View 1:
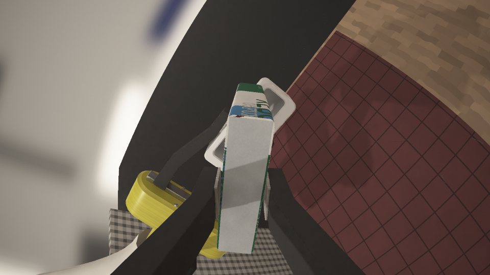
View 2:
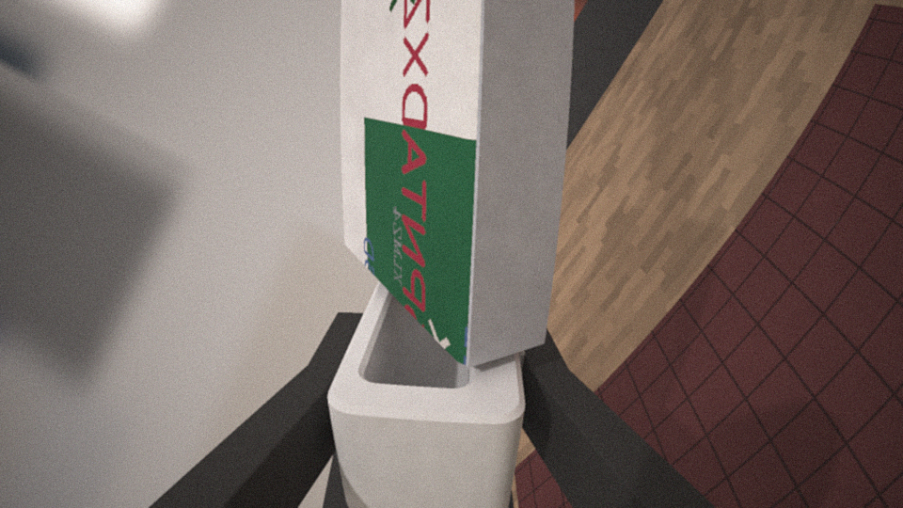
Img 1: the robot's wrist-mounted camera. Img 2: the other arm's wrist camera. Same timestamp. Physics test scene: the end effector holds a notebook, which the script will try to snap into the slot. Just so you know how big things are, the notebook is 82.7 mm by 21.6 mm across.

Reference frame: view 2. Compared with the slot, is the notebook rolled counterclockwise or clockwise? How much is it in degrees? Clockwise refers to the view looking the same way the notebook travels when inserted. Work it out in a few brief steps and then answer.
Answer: Across its leading end, its midline runs from [386, 288] to [456, 274]
Matched to the slot, that would run from [384, 279] to [461, 283]
So it's rolled about 32° counterclockwise
Answer: 32° counterclockwise

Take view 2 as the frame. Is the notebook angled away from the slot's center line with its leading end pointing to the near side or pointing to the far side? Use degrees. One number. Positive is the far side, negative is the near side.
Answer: -1

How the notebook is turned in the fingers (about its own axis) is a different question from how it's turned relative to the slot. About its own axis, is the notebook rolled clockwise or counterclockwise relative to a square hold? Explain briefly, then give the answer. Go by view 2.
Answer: Across its leading end, its midline runs from [386, 288] to [456, 274]
Square in the fingers, that would run from [387, 289] to [454, 273]
So it's rolled about 5° clockwise
Answer: Clockwise

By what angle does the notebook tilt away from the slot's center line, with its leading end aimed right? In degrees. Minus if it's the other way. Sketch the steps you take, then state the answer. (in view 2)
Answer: Leading end at [422, 281]
50 mm back along its center line: [424, 96]
If it were straight, that would be at [423, 97]
The difference has a component of 0.7 px right
At about 4.03 px/mm, that's 0.7 / 4.03 = 0.2 mm
Its rear end leans asin(0.2 / 50) = 0° that way
Answer: 0

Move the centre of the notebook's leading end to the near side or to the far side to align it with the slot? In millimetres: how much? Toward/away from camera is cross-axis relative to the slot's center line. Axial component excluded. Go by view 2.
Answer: 0.3 mm to the near side
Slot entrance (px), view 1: [248, 129]
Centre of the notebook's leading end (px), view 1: [245, 128]
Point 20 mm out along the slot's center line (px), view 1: [247, 136]
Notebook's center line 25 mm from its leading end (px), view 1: [244, 137]
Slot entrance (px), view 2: [432, 291]
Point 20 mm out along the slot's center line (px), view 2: [433, 223]
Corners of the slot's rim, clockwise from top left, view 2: [412, 239], [474, 242], [469, 386], [359, 378]
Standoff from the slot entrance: 3.0 mm
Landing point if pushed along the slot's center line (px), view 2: [422, 291]
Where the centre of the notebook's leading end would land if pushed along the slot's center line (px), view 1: [245, 127]
